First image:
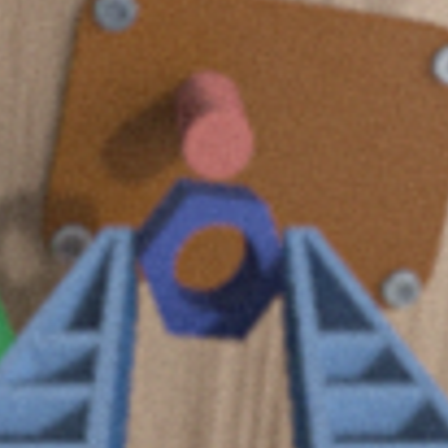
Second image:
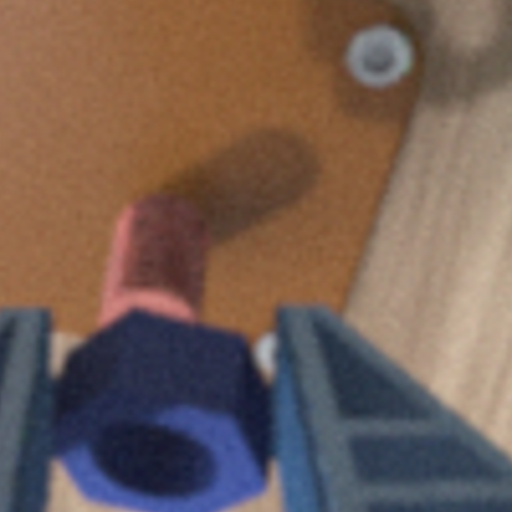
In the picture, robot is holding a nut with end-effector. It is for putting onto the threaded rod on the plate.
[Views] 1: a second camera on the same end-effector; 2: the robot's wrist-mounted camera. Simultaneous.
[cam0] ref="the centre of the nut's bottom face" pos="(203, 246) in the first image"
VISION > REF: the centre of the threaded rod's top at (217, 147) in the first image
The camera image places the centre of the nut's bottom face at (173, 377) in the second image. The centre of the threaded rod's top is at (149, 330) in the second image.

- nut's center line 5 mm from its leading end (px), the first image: (211, 259)
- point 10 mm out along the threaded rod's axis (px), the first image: (225, 178)
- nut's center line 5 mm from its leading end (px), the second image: (161, 425)
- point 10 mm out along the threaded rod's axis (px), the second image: (139, 399)
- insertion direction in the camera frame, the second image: [0.08, -0.54, 0.84]
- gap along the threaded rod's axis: 1.45 cm
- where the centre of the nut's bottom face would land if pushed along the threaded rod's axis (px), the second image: (184, 275)
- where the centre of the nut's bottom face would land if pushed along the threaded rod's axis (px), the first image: (193, 194)
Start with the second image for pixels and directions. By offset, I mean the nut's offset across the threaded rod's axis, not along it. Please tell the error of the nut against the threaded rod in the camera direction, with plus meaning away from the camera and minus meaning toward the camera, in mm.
-7.0 mm
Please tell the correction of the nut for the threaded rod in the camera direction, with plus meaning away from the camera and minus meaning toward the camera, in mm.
+7.0 mm
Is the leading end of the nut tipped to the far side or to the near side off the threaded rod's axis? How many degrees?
near side, 11.8 degrees
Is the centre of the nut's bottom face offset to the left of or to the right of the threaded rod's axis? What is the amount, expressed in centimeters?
right, 0.26 cm
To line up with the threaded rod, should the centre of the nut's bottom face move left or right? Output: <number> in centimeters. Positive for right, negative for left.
-0.26
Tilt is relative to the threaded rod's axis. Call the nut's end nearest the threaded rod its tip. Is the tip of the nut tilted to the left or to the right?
The tip is tilted to the right.
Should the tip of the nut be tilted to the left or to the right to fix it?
The tip should be tilted to the left.
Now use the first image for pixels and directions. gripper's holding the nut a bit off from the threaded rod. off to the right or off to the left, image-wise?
to the left
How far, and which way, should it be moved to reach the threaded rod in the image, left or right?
4.6 mm right
